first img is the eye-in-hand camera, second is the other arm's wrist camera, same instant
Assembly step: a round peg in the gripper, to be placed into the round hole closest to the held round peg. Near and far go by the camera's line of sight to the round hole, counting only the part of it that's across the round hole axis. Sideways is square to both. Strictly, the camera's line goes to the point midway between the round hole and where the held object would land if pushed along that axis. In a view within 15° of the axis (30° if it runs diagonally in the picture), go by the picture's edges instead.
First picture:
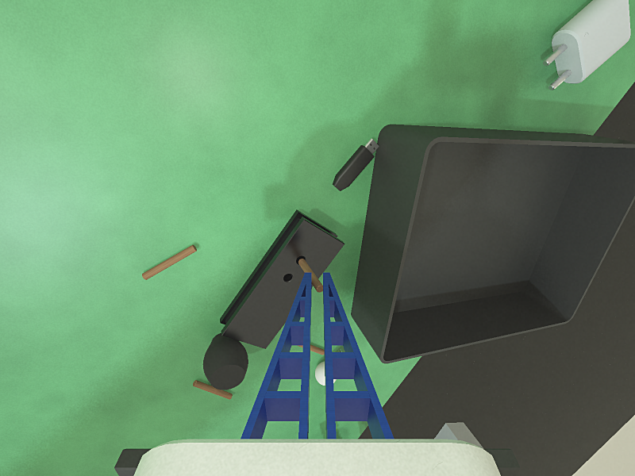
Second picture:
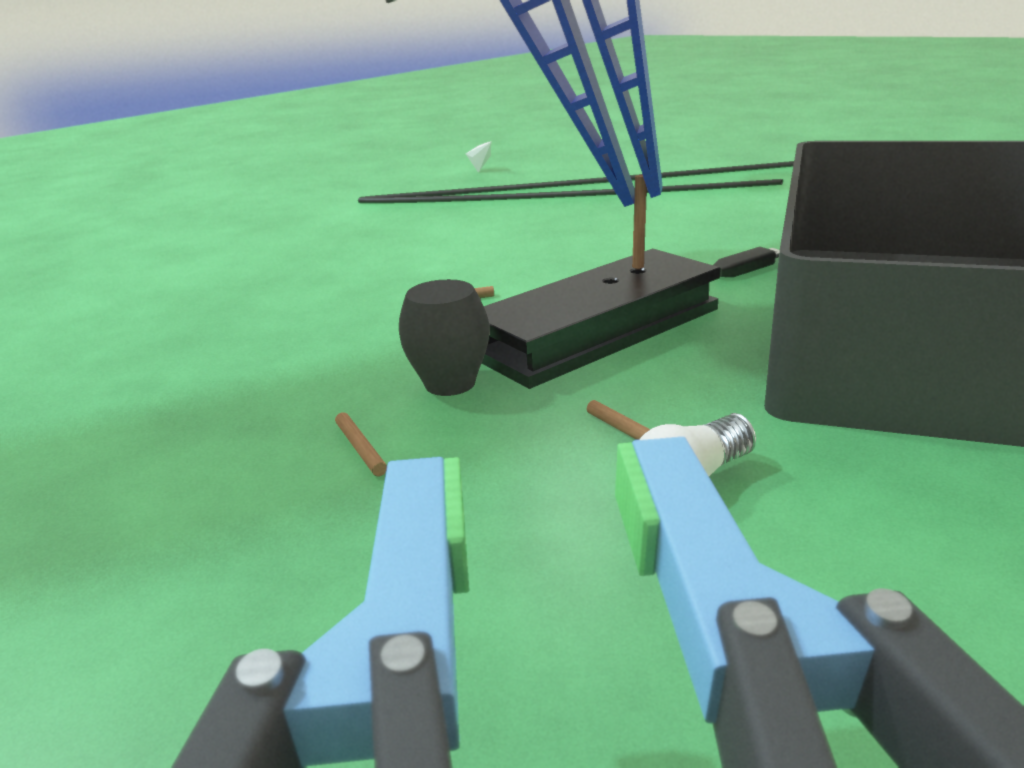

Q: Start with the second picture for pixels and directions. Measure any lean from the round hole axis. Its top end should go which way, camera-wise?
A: Toward the camera.
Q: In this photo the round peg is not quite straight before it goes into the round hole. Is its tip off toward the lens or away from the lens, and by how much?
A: Toward the lens, 3.0°
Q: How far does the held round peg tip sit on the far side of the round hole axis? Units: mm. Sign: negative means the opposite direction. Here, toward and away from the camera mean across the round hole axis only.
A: 0
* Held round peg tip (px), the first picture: (301, 261)
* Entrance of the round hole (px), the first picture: (301, 260)
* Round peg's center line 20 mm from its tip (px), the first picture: (311, 276)
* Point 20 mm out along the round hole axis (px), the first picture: (310, 276)
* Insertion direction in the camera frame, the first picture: [-0.32, -0.43, 0.84]
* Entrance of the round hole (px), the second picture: (638, 270)
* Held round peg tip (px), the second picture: (638, 267)
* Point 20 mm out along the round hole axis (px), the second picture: (638, 220)
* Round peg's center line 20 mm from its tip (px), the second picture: (639, 216)
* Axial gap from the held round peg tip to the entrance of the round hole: 2 mm
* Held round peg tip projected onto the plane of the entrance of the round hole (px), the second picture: (638, 270)
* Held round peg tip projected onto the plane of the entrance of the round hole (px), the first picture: (301, 260)
